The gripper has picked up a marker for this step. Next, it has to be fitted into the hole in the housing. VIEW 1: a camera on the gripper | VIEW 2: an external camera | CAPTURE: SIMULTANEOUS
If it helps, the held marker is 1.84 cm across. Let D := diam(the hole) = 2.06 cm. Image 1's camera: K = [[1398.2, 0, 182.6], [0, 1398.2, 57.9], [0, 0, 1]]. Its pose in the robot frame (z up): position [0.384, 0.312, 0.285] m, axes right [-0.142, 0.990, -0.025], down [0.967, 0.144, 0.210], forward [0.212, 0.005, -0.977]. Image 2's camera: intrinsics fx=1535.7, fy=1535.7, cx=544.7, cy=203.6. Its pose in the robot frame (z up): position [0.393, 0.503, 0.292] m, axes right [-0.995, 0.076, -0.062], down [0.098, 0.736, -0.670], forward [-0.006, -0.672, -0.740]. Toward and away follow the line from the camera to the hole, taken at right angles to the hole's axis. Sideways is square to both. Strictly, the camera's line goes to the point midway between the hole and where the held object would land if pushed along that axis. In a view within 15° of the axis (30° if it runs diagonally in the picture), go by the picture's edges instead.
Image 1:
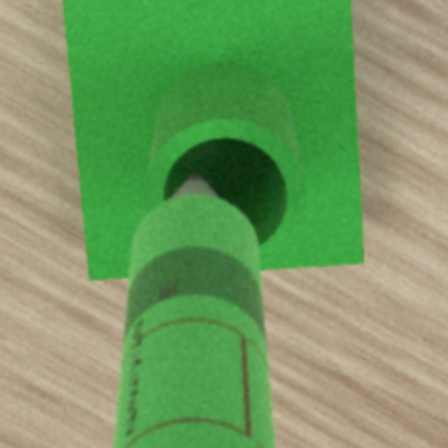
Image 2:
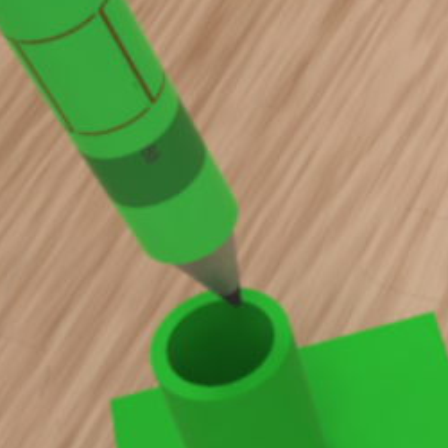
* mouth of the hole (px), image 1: (225, 197)
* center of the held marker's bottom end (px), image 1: (195, 178)
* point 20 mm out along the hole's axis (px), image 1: (225, 238)
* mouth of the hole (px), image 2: (220, 342)
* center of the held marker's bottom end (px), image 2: (237, 303)
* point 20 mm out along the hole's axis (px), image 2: (196, 274)
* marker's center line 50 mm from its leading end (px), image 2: (131, 128)
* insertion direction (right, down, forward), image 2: [0.06, 0.67, 0.74]
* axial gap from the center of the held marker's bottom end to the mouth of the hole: 4.4 mm
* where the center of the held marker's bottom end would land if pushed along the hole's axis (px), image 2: (242, 317)
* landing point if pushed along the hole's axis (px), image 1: (195, 171)
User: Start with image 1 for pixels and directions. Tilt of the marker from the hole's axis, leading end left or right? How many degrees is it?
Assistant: left, 1.0°
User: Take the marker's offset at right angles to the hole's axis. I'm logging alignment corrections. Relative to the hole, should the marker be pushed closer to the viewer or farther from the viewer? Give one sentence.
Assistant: It should be pushed farther from the viewer.
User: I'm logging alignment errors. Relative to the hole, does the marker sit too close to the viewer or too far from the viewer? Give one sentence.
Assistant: It sits too close to the viewer.
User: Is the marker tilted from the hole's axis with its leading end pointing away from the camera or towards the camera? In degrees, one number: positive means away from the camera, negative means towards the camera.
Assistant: -8.1
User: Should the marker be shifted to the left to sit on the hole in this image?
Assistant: No
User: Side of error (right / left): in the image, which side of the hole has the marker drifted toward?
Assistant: Left
